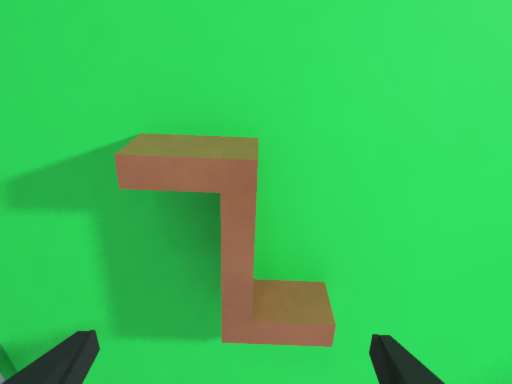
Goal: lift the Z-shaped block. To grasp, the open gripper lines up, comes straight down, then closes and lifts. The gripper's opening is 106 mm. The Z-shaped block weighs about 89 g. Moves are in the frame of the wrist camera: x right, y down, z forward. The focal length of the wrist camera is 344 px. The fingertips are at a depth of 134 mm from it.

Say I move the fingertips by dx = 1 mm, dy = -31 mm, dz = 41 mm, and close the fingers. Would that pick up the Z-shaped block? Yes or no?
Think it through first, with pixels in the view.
Open fingertips: (136, 243) and (344, 245)
Their height above the table: 18 mm
Way in: clear.
The fingers overlap it by 16 mm from their tips.
Width at the pads: 14 mm
Once gripped, the pads press on it head-on.
Weight: about 89 g
Center of mass: (239, 243), 1 mm horizontally from the middle of where it's gripped
The pads can hold that.
Answer: Yes
